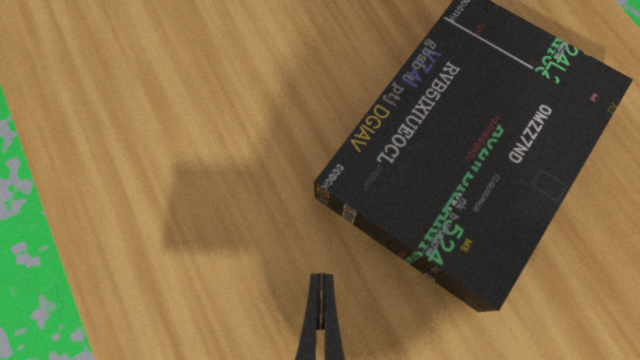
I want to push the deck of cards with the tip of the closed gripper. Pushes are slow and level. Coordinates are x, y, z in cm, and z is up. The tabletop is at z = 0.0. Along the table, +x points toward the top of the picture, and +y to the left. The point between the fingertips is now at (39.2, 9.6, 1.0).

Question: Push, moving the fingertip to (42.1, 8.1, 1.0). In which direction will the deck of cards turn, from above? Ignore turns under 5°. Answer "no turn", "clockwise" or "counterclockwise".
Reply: clockwise
